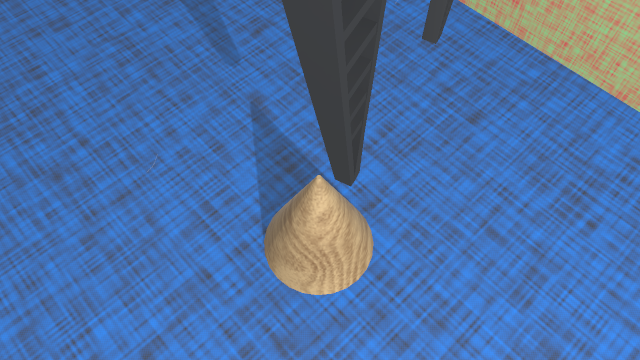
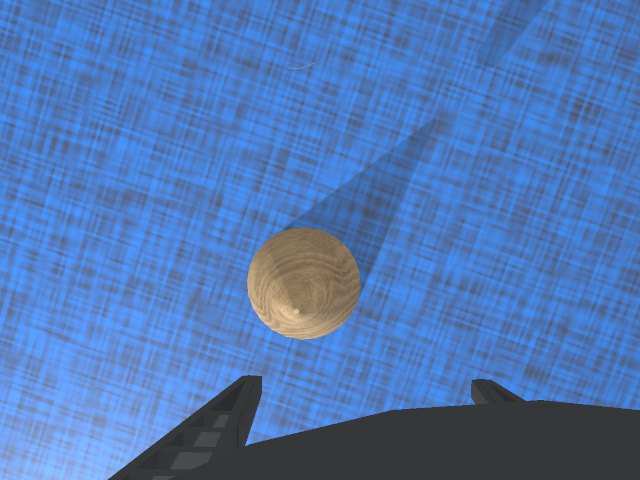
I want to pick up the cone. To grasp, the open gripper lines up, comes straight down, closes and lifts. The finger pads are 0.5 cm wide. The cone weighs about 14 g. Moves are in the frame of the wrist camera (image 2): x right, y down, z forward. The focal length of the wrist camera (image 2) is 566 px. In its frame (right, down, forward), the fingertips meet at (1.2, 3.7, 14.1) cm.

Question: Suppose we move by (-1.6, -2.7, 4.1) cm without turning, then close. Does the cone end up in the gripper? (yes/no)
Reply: no

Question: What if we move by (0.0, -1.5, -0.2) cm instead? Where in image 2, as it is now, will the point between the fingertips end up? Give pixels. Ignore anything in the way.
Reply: (367, 325)

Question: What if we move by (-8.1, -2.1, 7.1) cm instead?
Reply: (135, 281)

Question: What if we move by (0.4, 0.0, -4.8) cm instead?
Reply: (414, 461)

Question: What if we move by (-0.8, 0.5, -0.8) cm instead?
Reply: (335, 417)

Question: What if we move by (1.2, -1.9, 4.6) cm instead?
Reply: (390, 293)

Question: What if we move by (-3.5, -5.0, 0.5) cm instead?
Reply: (230, 187)

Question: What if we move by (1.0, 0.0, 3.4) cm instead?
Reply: (388, 357)
